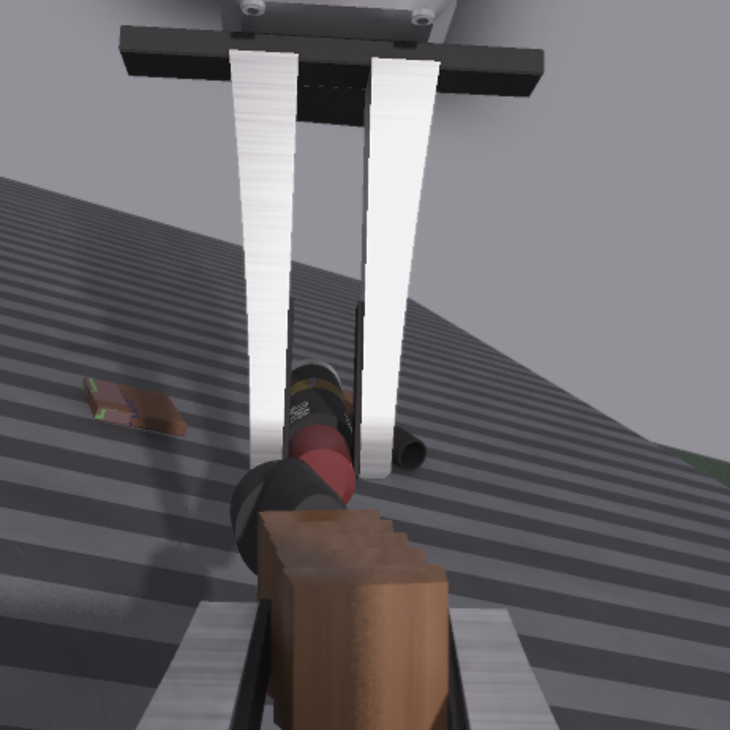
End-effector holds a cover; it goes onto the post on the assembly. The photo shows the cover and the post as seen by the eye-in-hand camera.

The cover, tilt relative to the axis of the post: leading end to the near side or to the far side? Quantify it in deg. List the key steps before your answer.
Leading end at (279, 509)
50 mm back along its center line: (315, 572)
If it were straight, that would be at (276, 628)
The difference has a component of 51.3 px to the near side
At about 7.63 px/mm, that's 51.3 / 7.63 = 6.7 mm
Its tail end leans asin(6.7 / 50) = 8° that way, so its leading end points to the far side
Answer: far side, 8°
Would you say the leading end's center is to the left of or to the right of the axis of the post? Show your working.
Leading end at (279, 509), post at (322, 485)
Gap along the axis ≈ 14.6 mm
Pushed straight on, it lands at (280, 486)
Its miss has a component of 41.5 px left
Scale that way ≈ 5.31 px/mm
Offset = 41.5 / 5.31 = 7.8 mm
Answer: left
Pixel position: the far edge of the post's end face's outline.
(322, 508)
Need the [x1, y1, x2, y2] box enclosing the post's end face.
[298, 462, 345, 508]
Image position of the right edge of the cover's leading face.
(328, 505)
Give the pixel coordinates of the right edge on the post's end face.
(345, 484)
